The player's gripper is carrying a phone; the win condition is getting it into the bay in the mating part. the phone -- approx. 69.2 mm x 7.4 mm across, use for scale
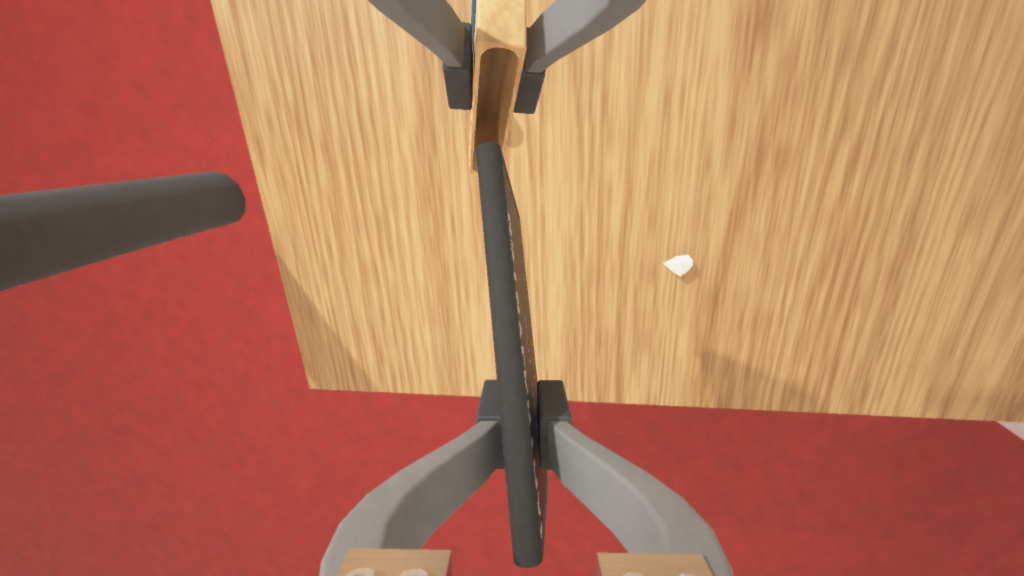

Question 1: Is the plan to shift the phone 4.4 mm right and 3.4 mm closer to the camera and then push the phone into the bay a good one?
Not yet. That move goes the wrong way. Swing the phone's back end 6° left and 3° closer to the camera, pivoting on its tip. Roll it 14° clockwise, as seen from its back end. Shift the phone 4.4 mm left and 3.4 mm closer to the camera. Then push it straight in.
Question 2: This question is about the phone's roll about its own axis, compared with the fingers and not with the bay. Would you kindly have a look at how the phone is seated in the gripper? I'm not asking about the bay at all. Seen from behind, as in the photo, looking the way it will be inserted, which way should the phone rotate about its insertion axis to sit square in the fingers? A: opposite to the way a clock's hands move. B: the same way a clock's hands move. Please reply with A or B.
B
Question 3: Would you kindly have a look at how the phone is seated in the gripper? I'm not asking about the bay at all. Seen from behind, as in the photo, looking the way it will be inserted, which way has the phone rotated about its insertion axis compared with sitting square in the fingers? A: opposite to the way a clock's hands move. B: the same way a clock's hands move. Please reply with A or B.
A
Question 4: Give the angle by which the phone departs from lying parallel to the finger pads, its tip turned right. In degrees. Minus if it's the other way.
-6
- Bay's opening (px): (491, 125)
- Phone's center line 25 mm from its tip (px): (508, 255)
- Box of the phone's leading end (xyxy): [476, 141, 518, 219]
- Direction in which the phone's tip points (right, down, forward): [-0.10, -0.98, 0.16]
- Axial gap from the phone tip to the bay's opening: 23.5 mm
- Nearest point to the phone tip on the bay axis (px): (489, 184)
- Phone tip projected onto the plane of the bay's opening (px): (502, 131)
